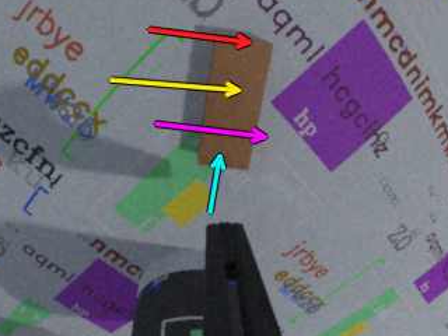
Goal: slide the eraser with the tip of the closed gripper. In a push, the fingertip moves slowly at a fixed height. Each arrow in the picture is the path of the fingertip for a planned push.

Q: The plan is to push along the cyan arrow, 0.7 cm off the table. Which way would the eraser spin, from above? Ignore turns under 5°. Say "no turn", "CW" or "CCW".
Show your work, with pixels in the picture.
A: The push goes from (210, 211) to (219, 156).
In the picture, it goes mostly up.
The center of mass is at (232, 102).
The push's line passes through the center of mass.
Pushing up, through the center of mass, slides it with almost no turn.
Answer: no turn
